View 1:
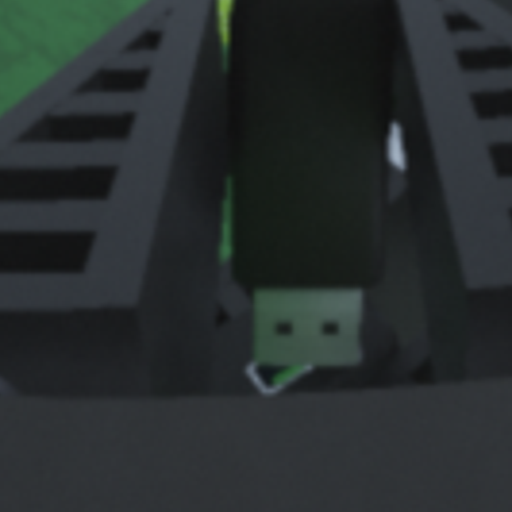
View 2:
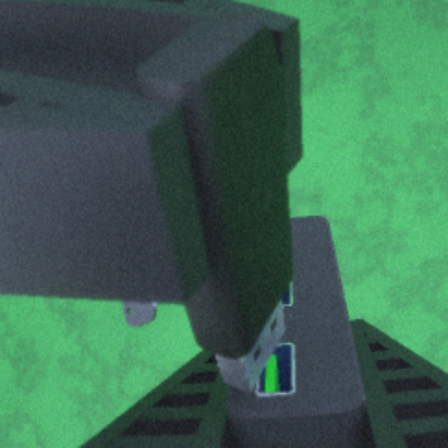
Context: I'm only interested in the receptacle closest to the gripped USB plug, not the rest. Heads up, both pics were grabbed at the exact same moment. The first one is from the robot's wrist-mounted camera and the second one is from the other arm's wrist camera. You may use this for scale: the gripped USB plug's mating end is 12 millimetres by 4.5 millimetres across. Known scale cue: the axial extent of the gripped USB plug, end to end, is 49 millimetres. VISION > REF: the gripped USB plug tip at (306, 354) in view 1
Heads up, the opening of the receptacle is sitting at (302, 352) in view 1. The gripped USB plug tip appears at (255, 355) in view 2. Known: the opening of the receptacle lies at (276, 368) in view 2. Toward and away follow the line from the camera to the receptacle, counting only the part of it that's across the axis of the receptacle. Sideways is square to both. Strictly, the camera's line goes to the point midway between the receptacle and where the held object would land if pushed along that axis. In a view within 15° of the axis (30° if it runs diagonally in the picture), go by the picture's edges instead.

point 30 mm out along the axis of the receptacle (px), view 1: (205, 179)
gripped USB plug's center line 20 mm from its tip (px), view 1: (308, 211)
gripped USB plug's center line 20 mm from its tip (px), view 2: (239, 265)
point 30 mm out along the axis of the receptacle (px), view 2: (255, 172)
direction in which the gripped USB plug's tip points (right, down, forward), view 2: [0.03, 0.66, 0.75]
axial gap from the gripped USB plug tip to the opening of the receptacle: 2 mm
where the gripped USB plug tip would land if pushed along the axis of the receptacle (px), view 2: (256, 369)
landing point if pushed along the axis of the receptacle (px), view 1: (313, 366)

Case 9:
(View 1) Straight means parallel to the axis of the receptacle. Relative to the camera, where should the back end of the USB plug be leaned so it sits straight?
Toward the camera

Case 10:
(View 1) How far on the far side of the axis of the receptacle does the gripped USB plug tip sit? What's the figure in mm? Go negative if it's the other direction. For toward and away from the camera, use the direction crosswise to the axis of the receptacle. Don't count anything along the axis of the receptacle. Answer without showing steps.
-3

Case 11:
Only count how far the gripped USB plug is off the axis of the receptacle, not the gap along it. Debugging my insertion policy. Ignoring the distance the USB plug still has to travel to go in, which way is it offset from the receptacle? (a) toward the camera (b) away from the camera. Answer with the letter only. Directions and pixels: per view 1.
a

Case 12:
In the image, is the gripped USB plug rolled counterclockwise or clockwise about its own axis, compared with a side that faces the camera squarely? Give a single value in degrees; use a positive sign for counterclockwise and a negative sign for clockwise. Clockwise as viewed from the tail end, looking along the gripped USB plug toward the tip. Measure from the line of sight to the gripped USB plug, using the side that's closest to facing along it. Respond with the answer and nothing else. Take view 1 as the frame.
0.9

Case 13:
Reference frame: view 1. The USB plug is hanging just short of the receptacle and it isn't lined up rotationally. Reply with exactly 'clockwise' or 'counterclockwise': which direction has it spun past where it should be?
clockwise

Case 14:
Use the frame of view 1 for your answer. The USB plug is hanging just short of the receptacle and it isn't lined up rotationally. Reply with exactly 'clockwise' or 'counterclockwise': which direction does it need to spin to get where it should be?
counterclockwise

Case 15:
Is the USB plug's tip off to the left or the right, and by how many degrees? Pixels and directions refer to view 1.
The left, 22.9°

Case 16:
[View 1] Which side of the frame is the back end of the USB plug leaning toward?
Right

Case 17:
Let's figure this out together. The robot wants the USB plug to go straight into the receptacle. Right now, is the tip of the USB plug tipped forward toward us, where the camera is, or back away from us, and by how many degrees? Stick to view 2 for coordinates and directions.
Back away from us, 23.2 degrees.

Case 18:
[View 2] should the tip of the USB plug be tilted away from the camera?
no
